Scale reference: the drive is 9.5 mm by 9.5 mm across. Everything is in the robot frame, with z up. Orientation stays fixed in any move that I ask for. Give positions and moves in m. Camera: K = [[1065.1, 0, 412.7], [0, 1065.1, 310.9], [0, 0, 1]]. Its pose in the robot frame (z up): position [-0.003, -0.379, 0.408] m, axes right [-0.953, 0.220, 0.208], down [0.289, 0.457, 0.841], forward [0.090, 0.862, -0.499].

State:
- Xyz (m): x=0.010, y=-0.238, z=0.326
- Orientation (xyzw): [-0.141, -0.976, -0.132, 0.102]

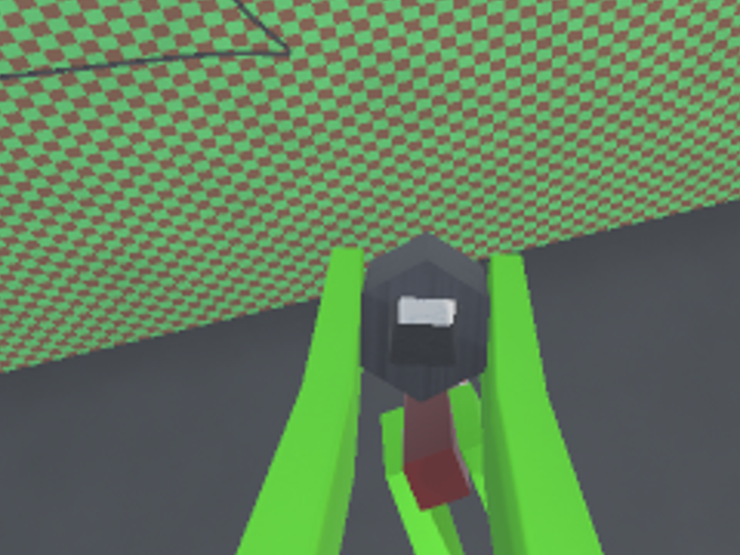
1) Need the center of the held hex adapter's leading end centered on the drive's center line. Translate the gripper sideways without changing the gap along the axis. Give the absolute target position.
x=0.018, y=-0.215, z=0.349
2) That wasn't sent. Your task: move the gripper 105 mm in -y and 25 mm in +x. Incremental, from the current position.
x=0.025, y=-0.105, z=0.000
